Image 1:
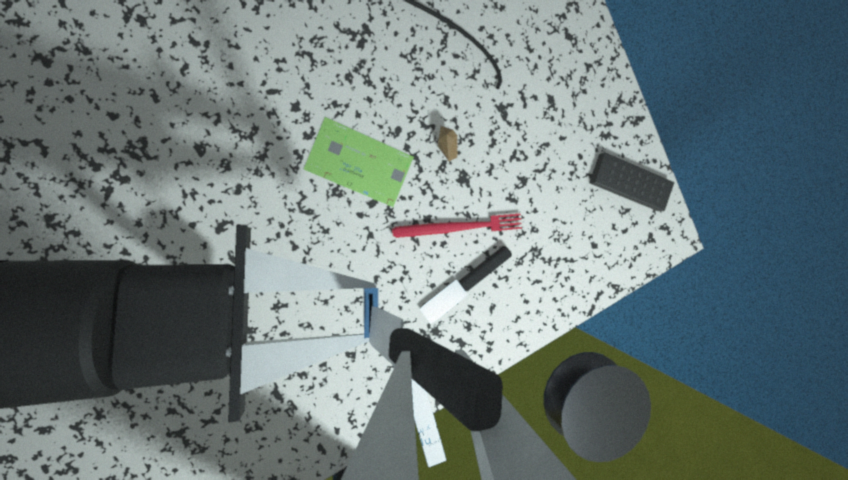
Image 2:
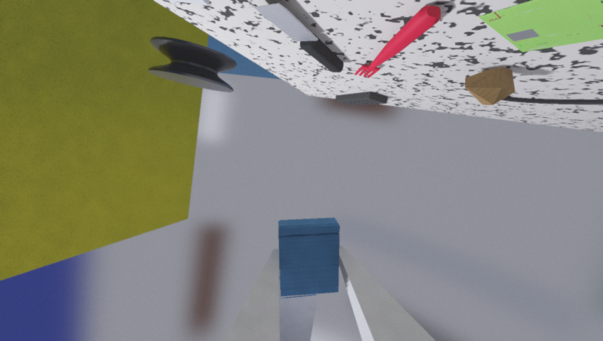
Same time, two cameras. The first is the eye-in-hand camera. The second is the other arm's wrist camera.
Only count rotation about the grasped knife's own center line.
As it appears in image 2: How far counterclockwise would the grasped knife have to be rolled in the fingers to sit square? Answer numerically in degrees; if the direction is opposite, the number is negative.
-6

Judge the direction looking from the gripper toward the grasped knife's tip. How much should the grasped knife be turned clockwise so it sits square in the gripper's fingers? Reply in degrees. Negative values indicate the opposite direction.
-6

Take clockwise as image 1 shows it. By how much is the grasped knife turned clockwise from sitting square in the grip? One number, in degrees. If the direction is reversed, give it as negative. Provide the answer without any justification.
6

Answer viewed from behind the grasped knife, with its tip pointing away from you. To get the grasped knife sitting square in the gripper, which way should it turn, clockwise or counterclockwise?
Counterclockwise

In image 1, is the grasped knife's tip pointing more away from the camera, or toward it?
Away
